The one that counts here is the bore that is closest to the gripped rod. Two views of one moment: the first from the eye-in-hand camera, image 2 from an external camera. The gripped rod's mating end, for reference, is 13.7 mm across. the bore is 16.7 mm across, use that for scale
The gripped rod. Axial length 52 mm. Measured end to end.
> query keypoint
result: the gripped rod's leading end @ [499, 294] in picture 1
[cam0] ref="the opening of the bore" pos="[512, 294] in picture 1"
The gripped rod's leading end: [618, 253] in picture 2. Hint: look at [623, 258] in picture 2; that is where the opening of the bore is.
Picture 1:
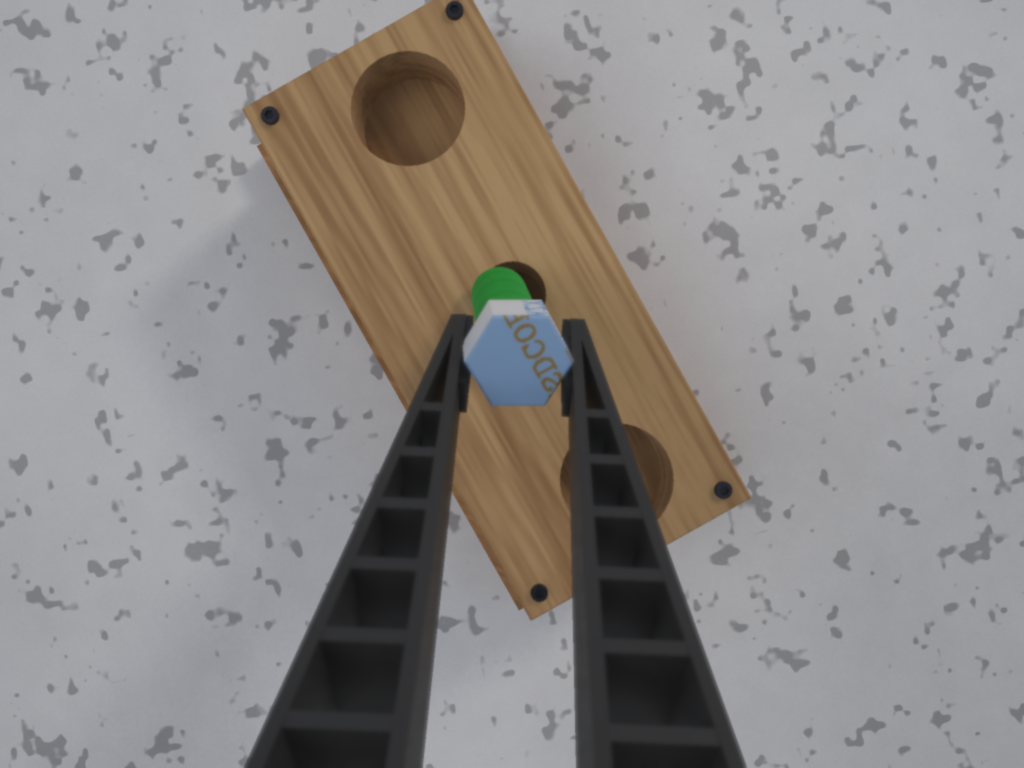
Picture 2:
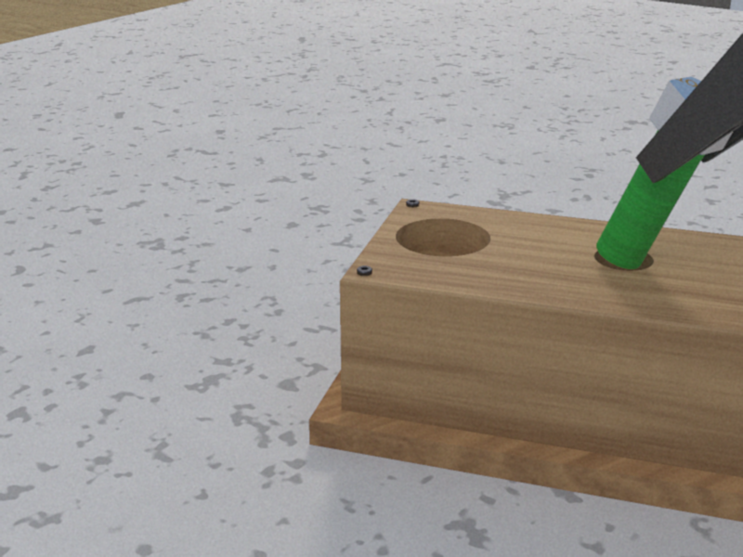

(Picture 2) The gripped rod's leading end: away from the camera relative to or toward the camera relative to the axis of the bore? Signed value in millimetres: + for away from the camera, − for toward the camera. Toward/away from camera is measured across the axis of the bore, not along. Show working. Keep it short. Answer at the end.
Tip at [618, 253], bore at [623, 258]
Gap along the axis ≈ 2.5 mm
Pushed straight in, it lands at [617, 261]
Its miss has a component of 4.2 px toward the camera
Scale that way ≈ 1.44 px/mm
Offset = 4.2 / 1.44 = 2.9 mm
Final answer: -2.9
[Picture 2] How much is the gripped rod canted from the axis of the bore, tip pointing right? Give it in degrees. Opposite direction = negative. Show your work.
Tip at [618, 253]
20 mm back along its center line: [650, 196]
If it were straight, that would be at [626, 187]
The difference has a component of 25.2 px right
At about 3.78 px/mm, that's 25.2 / 3.78 = 6.7 mm
Its top leans asin(6.7 / 20) = 20° that way, so its tip points left
Final answer: -20
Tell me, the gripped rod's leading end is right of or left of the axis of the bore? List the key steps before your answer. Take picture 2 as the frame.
Tip at [618, 253], bore at [623, 258]
Gap along the axis ≈ 2.5 mm
Pushed straight in, it lands at [617, 261]
Its miss has a component of 5.7 px left
Scale that way ≈ 3.62 px/mm
Offset = 5.7 / 3.62 = 1.6 mm
Final answer: left
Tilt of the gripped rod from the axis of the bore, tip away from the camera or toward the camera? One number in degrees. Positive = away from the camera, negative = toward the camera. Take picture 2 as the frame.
+6
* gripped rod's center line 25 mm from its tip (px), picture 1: [507, 322]
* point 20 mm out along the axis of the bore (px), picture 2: [631, 192]
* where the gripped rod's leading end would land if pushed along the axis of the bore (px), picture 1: [499, 295]
